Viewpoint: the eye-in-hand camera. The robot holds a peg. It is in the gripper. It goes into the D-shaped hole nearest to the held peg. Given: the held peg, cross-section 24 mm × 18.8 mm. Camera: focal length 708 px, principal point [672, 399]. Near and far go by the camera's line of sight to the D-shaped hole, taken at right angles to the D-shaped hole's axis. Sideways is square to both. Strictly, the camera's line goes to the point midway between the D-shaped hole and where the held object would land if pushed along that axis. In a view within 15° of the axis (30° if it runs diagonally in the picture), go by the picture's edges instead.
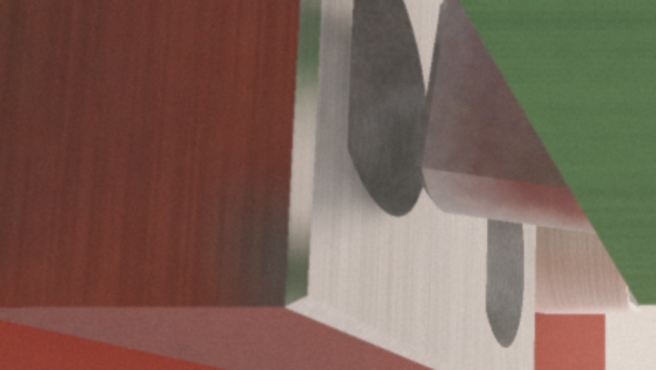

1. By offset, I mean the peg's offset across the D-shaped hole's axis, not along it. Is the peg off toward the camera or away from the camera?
away from the camera
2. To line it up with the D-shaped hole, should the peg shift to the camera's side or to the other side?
the camera's side
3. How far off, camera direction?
5.6 mm too far from the camera.
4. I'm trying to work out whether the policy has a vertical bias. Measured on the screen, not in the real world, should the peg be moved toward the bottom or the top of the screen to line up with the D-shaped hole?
Top
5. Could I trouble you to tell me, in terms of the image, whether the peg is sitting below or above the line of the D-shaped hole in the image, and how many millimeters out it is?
Below, 2.1 mm
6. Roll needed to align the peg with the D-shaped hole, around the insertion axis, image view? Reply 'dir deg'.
cw 2
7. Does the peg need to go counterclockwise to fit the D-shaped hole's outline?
No
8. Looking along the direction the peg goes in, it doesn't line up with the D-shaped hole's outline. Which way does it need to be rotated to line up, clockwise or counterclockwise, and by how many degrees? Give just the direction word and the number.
clockwise 2
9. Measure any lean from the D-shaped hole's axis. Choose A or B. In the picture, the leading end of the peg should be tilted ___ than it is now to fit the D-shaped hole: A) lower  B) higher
A
